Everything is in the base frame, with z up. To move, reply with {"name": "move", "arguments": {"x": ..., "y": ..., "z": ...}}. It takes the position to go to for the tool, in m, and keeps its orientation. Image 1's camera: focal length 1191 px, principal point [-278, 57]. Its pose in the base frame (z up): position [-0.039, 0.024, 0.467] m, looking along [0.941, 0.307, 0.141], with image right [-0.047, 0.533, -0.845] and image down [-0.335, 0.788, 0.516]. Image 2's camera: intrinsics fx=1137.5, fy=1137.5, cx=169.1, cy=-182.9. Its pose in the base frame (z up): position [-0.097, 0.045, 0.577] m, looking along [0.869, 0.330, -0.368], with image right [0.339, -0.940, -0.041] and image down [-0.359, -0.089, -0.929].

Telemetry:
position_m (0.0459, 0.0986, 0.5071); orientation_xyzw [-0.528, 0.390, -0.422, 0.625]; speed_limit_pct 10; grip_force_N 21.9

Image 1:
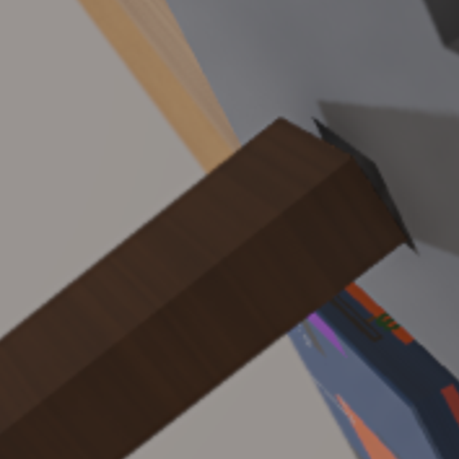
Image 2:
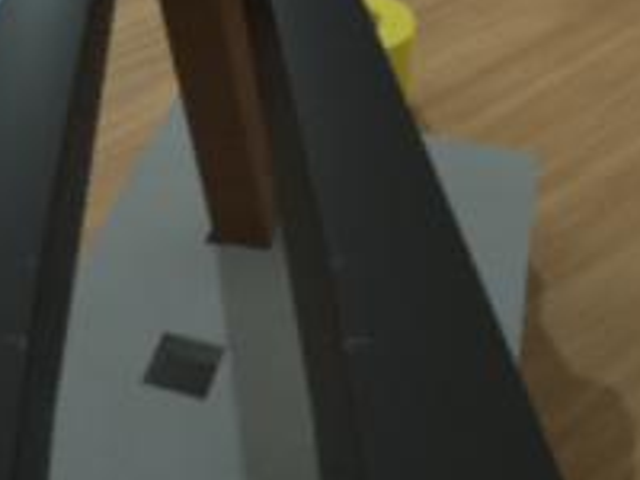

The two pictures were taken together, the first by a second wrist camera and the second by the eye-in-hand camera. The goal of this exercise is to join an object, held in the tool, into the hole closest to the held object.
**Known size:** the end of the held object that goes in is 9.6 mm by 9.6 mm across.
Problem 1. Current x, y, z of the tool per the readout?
(0.0459, 0.0986, 0.5071)
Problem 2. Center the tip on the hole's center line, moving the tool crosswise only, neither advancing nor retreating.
{"name": "move", "arguments": {"x": 0.0458, "y": 0.1003, "z": 0.5071}}
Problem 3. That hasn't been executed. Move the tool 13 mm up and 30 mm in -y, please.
{"name": "move", "arguments": {"x": 0.0459, "y": 0.0686, "z": 0.5201}}
